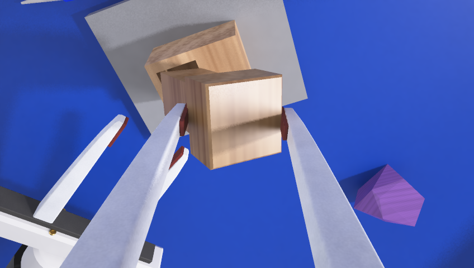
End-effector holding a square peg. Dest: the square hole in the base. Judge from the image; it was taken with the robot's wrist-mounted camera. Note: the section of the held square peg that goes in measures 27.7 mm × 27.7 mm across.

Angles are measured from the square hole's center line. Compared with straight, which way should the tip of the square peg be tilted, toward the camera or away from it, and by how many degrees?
Toward the camera, 23°

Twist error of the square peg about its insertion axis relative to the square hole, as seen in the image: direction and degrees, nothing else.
clockwise 21°

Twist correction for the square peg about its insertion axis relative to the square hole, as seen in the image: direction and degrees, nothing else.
counterclockwise 21°

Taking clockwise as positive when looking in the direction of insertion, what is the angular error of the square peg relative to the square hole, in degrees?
21°

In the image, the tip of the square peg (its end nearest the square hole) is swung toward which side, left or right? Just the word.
left

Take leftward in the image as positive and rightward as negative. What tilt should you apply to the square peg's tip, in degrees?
-22°
